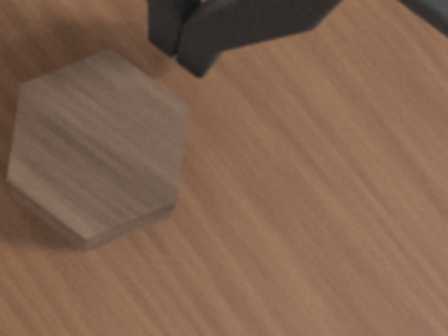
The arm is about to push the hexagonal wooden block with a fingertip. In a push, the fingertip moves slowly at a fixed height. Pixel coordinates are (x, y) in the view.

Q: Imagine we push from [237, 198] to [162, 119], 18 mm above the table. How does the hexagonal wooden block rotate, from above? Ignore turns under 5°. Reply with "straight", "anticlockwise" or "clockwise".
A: anticlockwise
